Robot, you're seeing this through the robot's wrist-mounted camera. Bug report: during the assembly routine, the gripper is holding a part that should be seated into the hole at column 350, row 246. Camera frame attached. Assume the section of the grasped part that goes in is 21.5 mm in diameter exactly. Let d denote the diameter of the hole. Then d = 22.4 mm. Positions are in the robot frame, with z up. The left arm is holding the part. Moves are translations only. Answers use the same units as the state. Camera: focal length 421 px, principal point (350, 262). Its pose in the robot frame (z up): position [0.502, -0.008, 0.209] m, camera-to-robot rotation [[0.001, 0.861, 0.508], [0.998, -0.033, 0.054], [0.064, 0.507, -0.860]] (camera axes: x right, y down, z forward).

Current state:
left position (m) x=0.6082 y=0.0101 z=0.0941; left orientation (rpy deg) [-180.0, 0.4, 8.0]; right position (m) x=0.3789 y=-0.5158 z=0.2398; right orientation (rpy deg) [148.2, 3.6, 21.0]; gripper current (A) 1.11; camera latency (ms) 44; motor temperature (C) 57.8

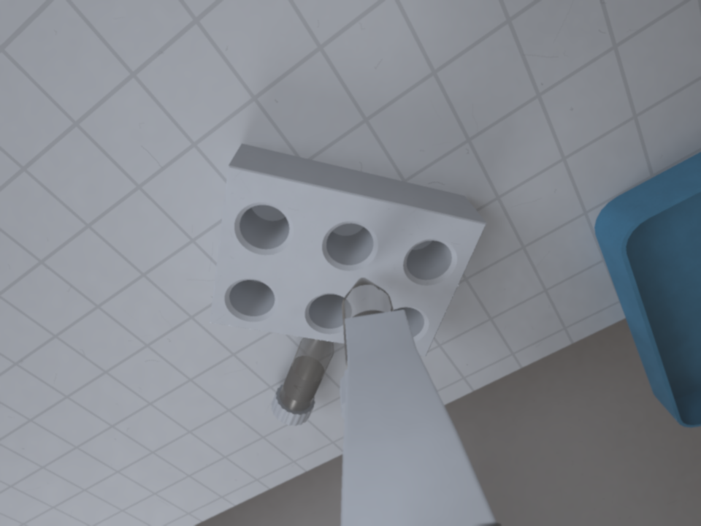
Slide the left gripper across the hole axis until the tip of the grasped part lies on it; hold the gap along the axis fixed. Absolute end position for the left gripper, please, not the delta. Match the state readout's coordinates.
x=0.5936 y=0.0047 z=0.0941
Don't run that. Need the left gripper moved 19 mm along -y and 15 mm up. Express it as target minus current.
x=0.0000 y=-0.0190 z=0.0150
